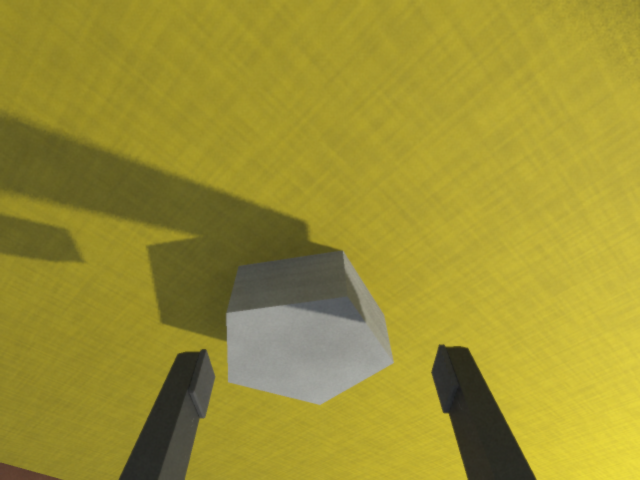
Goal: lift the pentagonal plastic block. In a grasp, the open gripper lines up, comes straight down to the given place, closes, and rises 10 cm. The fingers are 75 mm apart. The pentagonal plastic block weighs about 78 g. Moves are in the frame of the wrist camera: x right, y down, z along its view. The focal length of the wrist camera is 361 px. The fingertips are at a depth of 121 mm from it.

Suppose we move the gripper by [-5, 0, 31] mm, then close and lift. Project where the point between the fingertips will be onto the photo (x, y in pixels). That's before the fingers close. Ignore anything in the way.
[311, 336]

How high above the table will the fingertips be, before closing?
17 mm

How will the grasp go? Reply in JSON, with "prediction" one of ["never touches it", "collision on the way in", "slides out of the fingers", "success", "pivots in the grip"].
{"prediction": "success"}
